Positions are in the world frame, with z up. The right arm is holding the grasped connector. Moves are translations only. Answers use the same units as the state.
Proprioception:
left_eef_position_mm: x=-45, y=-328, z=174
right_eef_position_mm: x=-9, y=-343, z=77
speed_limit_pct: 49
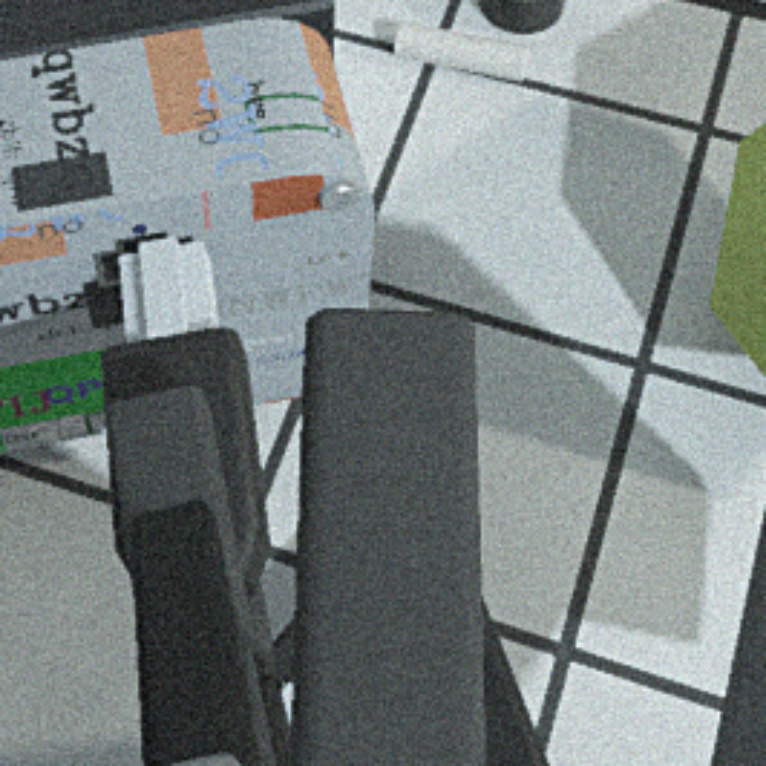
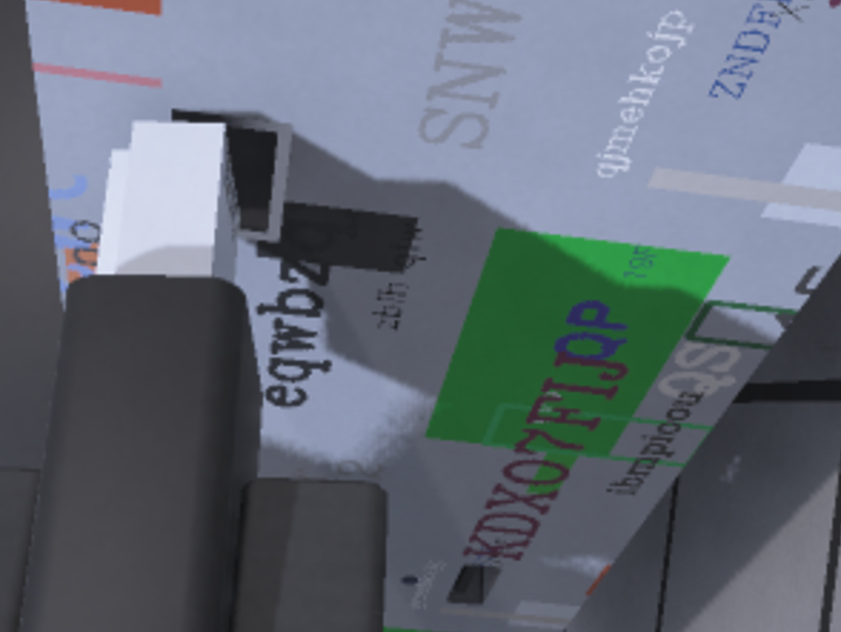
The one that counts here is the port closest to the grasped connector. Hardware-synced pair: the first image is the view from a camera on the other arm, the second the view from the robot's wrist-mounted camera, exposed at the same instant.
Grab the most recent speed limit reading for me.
49%
